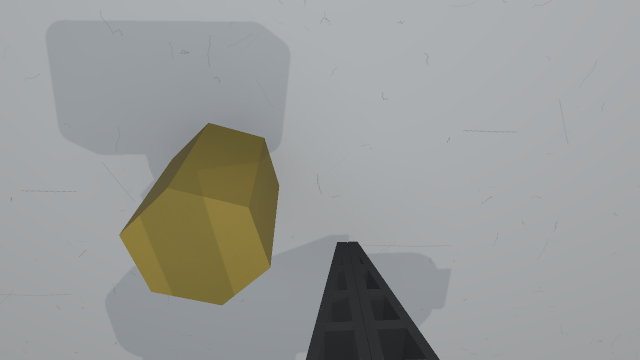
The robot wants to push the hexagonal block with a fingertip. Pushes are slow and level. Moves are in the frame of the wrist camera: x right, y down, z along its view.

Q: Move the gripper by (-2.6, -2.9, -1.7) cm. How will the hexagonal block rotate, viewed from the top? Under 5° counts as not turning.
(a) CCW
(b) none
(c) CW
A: a
